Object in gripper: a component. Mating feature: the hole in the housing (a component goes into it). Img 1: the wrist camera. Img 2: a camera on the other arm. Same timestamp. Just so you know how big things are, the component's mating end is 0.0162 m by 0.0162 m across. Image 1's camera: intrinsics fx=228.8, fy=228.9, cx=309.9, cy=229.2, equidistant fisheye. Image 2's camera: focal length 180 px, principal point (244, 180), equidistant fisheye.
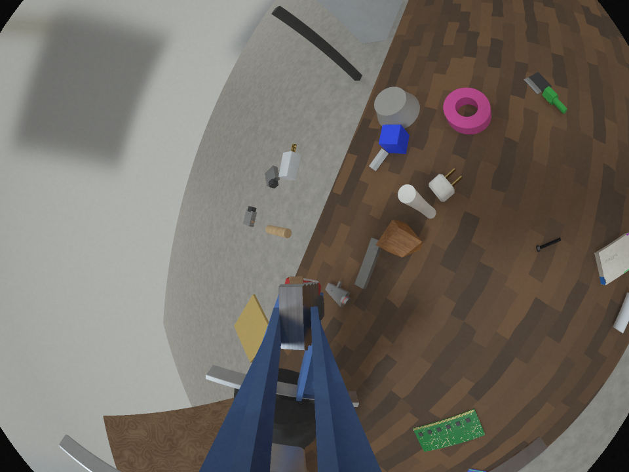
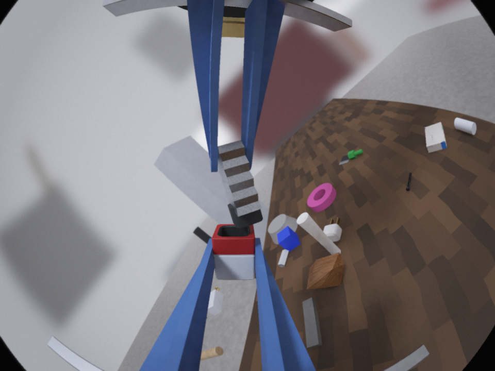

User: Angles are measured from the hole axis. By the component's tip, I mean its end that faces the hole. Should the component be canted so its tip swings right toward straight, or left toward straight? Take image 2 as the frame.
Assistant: Left
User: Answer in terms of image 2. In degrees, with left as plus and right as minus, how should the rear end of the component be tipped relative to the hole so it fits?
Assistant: -15°
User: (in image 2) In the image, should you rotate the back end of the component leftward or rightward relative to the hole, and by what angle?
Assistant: Rightward, 15°
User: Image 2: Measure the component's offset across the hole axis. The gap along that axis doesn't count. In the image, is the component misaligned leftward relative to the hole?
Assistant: No
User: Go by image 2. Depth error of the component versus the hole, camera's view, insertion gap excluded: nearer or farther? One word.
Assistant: nearer
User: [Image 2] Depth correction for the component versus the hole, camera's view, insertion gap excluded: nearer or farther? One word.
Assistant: farther
